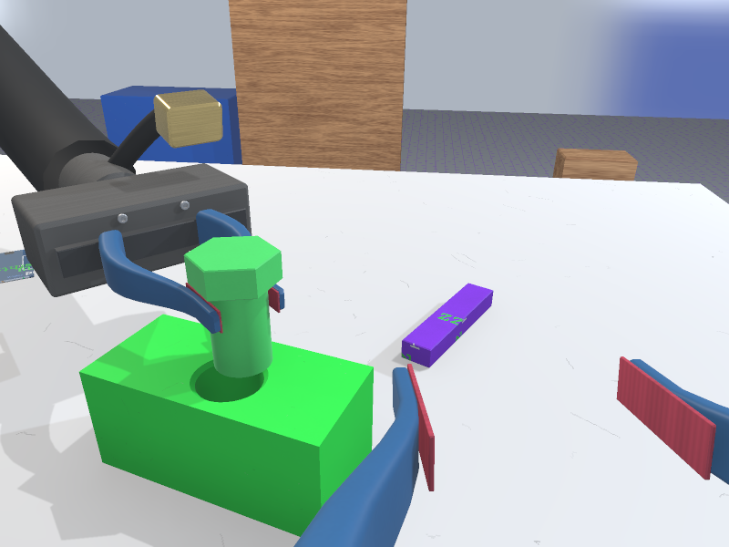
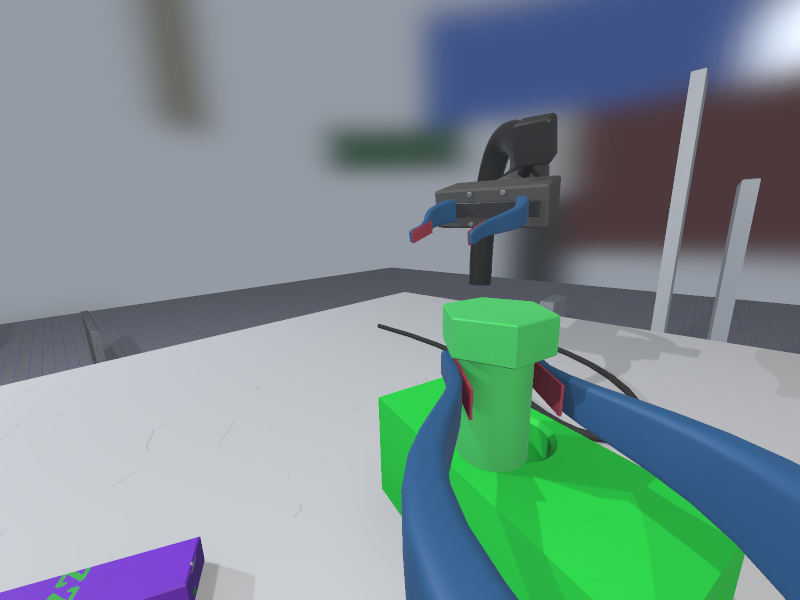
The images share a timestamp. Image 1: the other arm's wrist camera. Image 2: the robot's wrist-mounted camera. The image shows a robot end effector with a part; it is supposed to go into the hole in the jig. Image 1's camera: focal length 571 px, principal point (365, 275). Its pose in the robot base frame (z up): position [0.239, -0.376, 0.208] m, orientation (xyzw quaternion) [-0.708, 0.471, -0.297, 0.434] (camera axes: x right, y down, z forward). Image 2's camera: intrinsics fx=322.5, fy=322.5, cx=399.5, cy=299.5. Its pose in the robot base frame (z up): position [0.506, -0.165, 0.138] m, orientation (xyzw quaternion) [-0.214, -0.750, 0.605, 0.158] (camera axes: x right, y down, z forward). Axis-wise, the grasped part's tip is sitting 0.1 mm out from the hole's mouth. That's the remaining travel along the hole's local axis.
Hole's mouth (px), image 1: (229, 377)
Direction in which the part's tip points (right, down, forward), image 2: [0.02, 0.98, 0.22]
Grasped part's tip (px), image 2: (490, 446)
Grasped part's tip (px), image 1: (243, 360)
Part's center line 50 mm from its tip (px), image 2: (496, 322)
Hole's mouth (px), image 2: (511, 433)
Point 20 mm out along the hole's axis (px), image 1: (225, 339)
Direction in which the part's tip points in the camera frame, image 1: [-0.01, 0.89, 0.45]

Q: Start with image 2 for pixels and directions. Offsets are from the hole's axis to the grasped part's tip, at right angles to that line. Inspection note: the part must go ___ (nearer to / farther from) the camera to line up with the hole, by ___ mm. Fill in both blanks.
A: Farther from, 11 mm

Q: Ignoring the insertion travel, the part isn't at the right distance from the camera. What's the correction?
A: Move it farther from the camera.
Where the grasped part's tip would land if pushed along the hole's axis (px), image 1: (243, 360)
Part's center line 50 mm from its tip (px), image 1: (233, 262)
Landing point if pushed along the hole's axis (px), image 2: (490, 447)
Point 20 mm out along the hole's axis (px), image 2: (514, 388)
